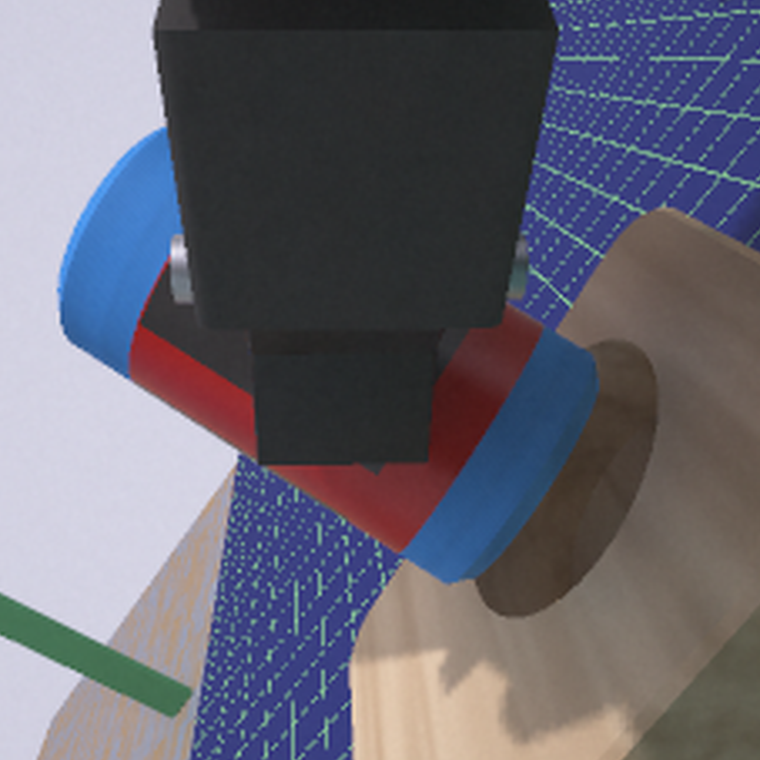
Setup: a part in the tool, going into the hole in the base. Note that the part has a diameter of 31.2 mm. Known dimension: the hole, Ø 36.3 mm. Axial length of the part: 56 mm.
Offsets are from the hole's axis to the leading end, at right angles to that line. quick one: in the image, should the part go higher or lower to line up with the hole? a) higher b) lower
a
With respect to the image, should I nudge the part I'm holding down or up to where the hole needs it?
up
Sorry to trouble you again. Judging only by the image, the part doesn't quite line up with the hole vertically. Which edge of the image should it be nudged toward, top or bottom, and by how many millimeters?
Top, 1.6 mm
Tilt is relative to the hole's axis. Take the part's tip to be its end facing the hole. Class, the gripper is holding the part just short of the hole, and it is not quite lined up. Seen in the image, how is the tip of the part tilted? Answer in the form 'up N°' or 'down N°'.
down 7°
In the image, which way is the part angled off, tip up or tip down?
Tip down
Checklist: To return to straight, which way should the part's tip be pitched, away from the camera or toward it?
The tip should be pitched 17° away from the camera.
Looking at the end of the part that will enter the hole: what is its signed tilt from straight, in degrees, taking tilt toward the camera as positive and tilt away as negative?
17°
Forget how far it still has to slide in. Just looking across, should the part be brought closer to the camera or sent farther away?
farther away
